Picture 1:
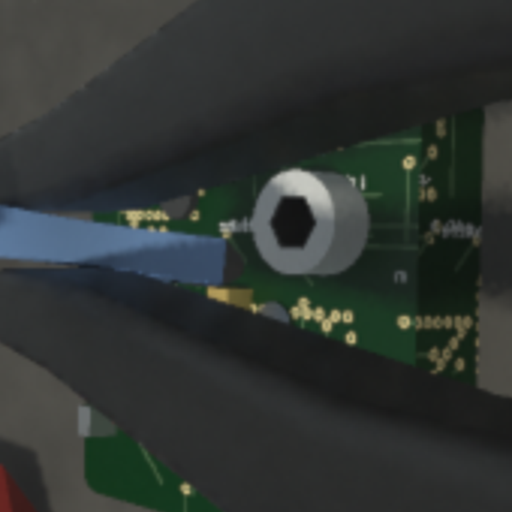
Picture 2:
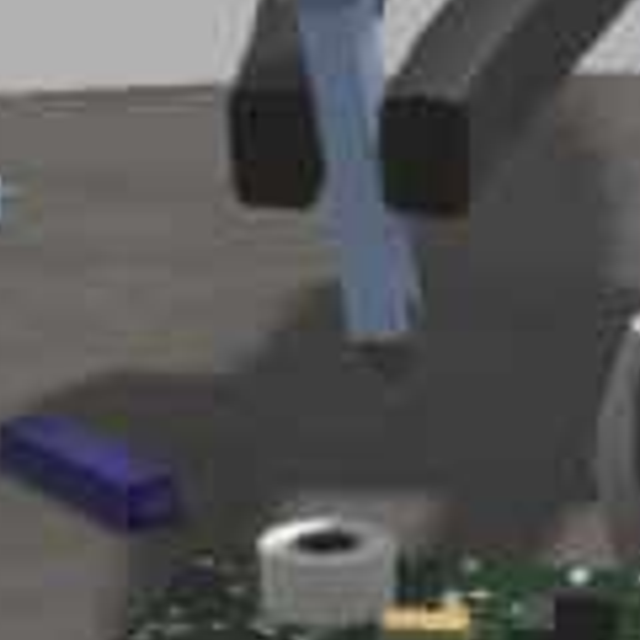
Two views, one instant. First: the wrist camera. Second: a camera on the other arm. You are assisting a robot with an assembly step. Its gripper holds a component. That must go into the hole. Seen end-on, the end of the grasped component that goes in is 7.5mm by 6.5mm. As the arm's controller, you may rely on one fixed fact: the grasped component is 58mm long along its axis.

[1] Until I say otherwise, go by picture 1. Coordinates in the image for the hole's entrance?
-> (292, 222)
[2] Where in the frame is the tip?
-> (236, 266)
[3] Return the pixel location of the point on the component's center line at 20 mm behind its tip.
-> (114, 249)
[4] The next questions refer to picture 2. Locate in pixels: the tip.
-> (393, 374)
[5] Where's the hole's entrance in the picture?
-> (326, 542)
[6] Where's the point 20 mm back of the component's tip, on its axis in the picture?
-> (368, 211)
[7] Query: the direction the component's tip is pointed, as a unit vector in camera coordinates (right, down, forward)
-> [0.13, 0.87, 0.47]
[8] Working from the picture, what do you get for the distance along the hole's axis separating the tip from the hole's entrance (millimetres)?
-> 18.4 mm
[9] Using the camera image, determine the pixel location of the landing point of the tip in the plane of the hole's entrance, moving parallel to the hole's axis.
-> (396, 525)
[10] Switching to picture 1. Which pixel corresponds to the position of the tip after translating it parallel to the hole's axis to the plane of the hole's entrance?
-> (328, 268)
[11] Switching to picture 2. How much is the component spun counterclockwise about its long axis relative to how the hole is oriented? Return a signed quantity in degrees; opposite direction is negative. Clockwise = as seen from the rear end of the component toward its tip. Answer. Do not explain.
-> 1
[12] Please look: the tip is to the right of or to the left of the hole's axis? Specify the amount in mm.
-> right, 8.1 mm
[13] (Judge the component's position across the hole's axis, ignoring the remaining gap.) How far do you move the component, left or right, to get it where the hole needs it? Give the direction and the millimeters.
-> 8.1 mm left
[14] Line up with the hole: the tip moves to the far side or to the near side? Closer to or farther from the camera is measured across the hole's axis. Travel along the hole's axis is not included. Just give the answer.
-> near side
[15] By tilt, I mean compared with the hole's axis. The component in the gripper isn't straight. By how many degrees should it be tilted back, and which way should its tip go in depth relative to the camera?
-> 6°, tip toward the camera
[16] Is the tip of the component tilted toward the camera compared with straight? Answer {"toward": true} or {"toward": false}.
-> {"toward": false}
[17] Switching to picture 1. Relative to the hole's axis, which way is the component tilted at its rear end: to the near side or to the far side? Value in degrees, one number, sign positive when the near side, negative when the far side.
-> -7
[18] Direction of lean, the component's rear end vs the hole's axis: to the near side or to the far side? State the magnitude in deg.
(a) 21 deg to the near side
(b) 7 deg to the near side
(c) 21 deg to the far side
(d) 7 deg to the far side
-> d
